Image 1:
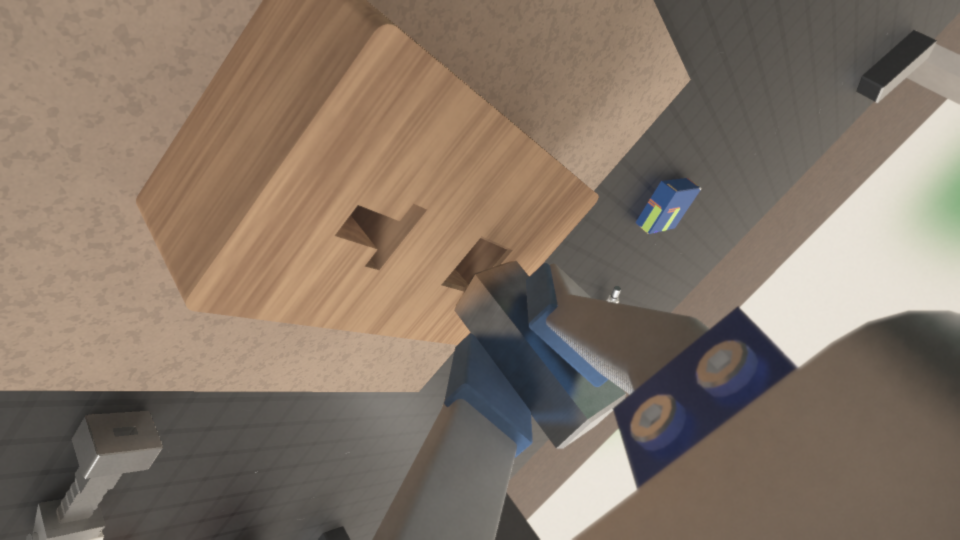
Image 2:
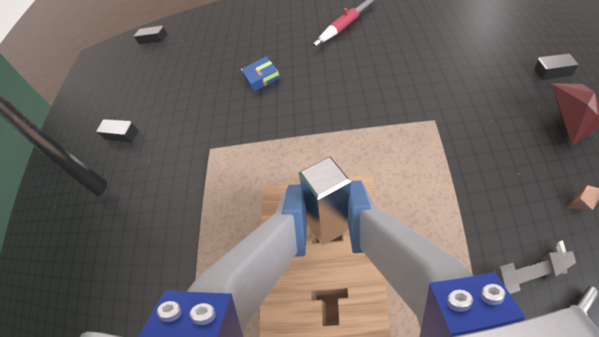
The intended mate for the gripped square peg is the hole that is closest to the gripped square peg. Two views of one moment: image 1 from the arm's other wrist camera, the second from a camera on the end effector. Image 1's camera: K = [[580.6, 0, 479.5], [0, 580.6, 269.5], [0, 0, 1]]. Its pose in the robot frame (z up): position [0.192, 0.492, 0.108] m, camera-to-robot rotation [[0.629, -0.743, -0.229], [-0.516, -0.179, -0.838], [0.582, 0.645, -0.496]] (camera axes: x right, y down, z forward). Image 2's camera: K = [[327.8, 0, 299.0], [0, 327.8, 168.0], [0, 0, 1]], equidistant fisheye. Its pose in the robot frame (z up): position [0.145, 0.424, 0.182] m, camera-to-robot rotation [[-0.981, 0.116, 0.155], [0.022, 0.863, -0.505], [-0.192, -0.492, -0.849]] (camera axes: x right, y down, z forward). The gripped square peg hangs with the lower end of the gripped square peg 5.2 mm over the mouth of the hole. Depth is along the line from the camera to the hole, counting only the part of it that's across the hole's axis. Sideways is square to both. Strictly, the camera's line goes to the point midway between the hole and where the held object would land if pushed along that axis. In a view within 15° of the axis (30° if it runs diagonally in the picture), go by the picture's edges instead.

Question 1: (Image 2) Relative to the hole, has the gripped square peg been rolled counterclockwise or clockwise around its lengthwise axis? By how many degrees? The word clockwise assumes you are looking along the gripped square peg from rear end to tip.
29.1° counterclockwise
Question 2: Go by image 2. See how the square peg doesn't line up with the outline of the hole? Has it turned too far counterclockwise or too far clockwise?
counterclockwise
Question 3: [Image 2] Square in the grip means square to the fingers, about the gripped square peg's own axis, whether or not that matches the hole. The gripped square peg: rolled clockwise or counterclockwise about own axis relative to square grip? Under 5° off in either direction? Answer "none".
Counterclockwise
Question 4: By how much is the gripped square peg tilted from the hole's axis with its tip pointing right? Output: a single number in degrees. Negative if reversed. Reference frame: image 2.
-7.1
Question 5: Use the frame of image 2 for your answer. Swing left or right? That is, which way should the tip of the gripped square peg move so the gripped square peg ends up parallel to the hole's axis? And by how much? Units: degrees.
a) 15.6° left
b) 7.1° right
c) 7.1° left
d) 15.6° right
b
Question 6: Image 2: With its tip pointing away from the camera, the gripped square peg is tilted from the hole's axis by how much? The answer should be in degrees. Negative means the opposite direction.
-5.0
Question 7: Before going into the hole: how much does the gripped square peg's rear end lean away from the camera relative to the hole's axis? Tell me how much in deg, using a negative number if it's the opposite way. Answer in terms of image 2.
+5.0
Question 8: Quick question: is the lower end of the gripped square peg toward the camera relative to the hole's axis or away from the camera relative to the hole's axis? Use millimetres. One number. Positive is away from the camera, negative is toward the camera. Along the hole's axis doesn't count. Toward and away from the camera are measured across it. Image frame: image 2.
-2.2
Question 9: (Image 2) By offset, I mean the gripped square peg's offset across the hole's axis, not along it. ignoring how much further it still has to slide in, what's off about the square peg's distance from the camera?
it's too close
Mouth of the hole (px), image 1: (478, 267)
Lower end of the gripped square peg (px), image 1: (483, 283)
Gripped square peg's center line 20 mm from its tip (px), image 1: (533, 347)
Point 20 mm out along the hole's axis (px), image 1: (528, 322)
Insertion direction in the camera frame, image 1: [-0.58, -0.65, 0.50]
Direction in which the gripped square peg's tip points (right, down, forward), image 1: [-0.57, -0.73, 0.37]
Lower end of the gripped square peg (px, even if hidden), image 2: (327, 227)
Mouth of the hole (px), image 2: (325, 227)
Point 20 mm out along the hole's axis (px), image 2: (320, 212)
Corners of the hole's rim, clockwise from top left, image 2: (310, 215), (339, 212), (341, 240), (311, 242)
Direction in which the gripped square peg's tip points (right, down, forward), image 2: [0.10, 0.60, 0.80]
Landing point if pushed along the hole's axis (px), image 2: (328, 231)
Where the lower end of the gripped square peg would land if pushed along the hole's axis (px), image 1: (470, 269)
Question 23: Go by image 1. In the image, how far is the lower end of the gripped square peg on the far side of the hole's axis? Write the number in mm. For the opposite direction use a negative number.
-1.6
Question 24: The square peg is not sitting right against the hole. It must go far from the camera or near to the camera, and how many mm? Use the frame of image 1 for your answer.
Far from the camera, by 1.6 mm.
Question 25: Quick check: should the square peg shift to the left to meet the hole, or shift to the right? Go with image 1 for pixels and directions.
It should shift to the right.
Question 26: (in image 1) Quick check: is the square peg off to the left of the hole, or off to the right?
It's off to the left.
